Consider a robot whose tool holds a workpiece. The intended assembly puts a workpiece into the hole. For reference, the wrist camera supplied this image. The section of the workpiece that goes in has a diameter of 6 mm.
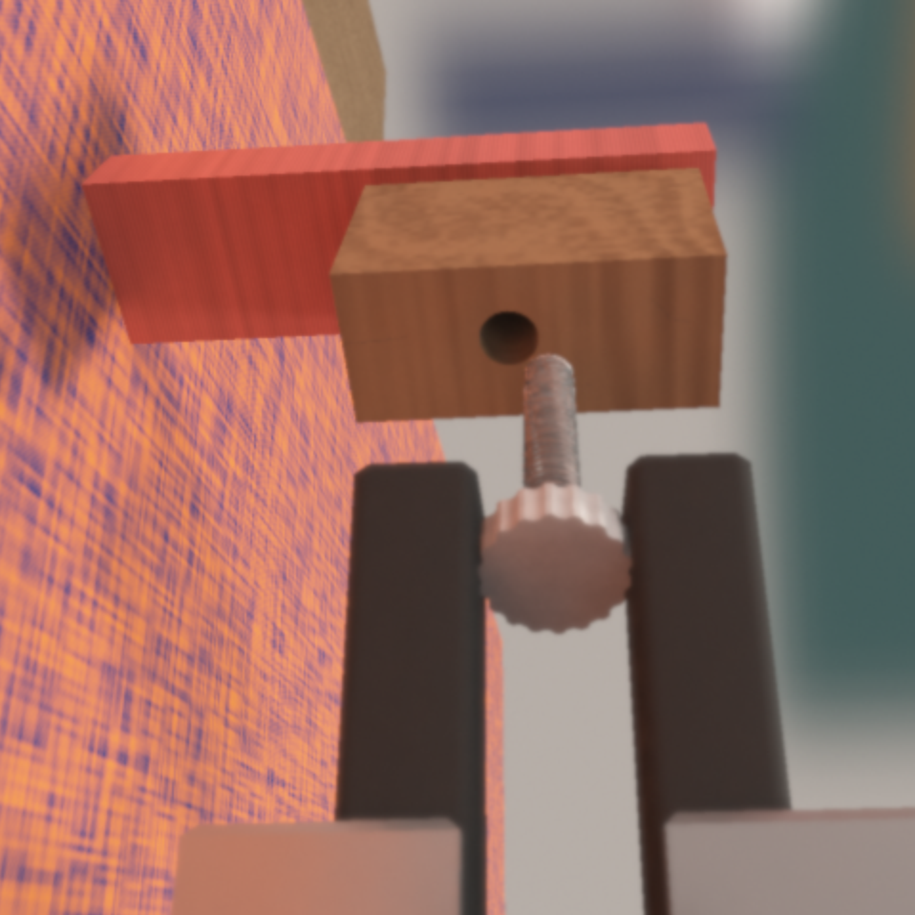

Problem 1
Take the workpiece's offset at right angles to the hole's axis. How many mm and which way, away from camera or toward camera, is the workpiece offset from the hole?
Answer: 2 mm away from the camera.
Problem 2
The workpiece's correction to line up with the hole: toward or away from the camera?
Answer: Toward
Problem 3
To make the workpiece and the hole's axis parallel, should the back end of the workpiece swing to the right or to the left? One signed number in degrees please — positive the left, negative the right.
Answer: 1.0
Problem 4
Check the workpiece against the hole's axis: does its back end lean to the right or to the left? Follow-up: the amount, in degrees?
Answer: right, 1.0°
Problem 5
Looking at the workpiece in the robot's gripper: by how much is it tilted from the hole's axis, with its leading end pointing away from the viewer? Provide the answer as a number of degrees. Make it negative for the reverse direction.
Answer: -1.0
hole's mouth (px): x=508, y=338
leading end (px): x=548, y=375
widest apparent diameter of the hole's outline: 60 px
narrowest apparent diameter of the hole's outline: 54 px
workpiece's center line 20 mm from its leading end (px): x=551, y=472
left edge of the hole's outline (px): x=478, y=337
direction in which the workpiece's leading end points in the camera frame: [0.00, -0.61, 0.80]
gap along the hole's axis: 5 mm
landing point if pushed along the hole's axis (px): x=548, y=356
